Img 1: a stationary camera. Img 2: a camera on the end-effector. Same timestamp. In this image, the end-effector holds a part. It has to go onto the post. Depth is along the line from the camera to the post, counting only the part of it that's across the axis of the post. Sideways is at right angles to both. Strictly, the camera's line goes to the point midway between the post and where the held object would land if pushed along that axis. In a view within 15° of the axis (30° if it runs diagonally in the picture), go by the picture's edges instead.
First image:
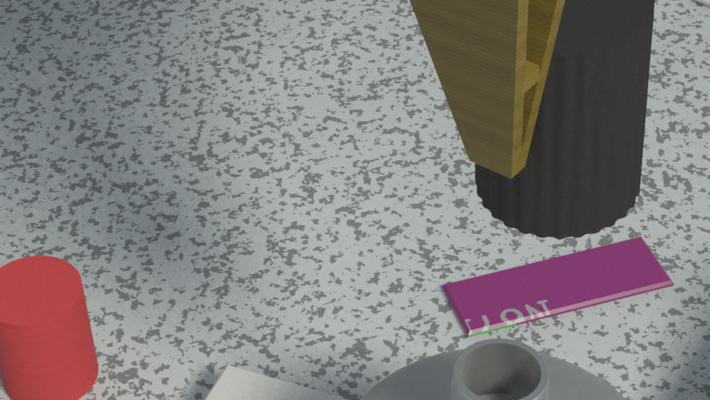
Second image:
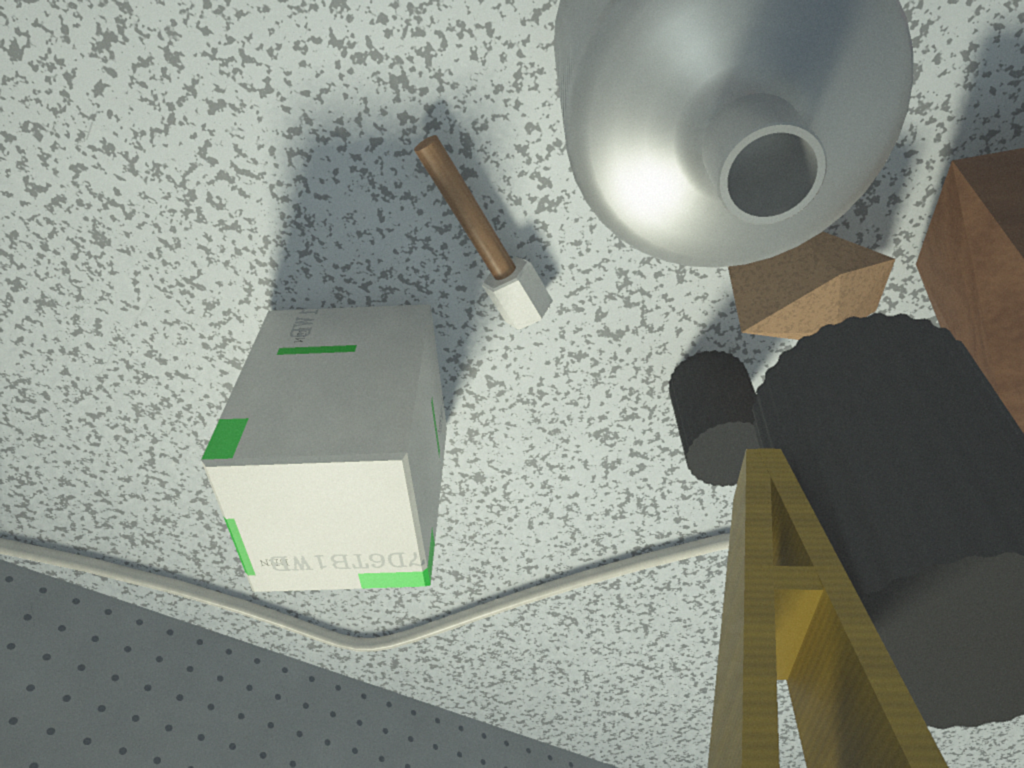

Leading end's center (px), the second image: (860, 402)
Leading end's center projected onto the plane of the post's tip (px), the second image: (764, 223)
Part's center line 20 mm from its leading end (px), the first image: (561, 51)
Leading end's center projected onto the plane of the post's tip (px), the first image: (542, 390)
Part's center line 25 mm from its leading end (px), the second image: (960, 624)
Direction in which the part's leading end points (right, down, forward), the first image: [0.07, 0.73, 0.68]

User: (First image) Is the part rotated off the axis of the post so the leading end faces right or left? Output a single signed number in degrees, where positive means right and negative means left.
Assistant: +1.8

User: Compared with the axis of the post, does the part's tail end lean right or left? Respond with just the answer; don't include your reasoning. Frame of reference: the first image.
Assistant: Left
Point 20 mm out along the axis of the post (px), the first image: (505, 266)
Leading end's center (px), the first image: (557, 181)
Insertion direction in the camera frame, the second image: [0.00, -0.61, 0.79]
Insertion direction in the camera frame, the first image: [0.03, 0.76, 0.65]
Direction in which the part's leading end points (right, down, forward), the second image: [0.06, -0.61, 0.79]
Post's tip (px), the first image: (500, 372)
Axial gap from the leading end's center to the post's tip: 37.5 mm

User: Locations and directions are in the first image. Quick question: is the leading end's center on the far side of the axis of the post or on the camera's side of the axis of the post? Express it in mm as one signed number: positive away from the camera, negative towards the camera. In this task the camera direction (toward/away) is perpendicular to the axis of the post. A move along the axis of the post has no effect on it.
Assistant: -3.0

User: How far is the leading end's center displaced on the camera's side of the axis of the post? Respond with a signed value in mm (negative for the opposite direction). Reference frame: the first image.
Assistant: +3.0

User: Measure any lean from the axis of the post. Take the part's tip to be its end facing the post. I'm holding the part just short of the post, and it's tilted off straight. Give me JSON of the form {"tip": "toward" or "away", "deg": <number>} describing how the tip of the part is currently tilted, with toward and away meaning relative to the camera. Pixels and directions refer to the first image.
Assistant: {"tip": "away", "deg": 2.9}

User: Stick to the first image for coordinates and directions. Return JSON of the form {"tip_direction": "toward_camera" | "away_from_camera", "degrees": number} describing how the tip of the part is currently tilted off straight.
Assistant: {"tip_direction": "away_from_camera", "degrees": 2.9}
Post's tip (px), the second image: (772, 176)

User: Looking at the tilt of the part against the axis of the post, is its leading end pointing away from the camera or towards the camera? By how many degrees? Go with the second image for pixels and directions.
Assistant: Away, 2.2 degrees

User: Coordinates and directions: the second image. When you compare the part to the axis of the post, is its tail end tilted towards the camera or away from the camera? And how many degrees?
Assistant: Towards, 2.2 degrees

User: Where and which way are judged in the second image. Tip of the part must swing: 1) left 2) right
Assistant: 1
